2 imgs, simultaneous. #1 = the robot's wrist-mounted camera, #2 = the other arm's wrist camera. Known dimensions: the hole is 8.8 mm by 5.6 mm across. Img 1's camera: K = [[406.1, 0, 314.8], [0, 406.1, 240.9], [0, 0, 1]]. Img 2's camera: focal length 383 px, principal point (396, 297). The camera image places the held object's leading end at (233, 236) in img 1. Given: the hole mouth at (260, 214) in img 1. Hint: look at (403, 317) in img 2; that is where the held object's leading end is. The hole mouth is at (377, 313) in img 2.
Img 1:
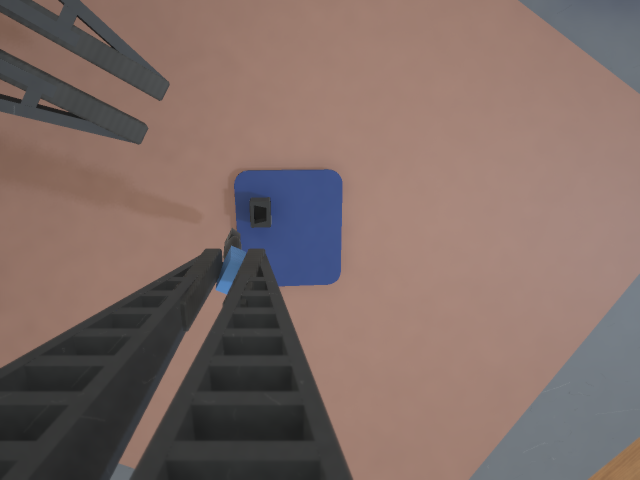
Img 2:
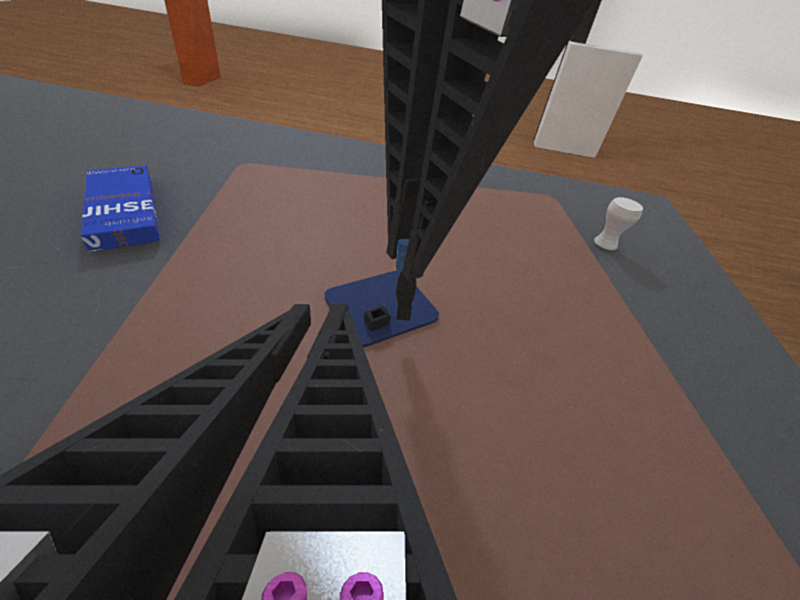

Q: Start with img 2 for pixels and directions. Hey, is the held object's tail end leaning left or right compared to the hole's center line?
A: left
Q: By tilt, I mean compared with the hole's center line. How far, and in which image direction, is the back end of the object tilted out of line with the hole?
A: 3° to the left
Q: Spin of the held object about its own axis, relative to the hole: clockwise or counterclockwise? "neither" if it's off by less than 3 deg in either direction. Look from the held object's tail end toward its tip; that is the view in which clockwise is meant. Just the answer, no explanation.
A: clockwise
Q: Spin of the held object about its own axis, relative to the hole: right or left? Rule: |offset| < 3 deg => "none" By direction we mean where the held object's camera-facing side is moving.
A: left
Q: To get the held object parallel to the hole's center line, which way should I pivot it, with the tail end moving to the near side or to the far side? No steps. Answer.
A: near side
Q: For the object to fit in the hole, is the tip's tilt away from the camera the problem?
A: No
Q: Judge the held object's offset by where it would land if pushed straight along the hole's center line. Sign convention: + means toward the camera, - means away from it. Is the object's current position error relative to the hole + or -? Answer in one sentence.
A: The error is +.
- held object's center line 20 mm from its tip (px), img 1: (232, 251)
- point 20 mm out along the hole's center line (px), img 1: (258, 226)
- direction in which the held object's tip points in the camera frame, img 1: [-0.17, -0.31, 0.94]
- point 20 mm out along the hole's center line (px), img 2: (380, 286)
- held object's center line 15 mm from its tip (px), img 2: (405, 295)
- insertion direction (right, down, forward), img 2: [-0.11, 0.74, 0.67]
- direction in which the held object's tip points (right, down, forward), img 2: [-0.07, 0.79, 0.61]
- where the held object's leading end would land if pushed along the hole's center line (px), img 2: (402, 323)
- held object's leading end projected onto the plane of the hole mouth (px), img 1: (234, 233)
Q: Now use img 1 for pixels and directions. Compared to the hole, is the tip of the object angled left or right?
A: Left.
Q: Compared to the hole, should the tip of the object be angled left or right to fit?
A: Right.
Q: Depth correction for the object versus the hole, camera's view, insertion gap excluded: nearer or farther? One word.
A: nearer
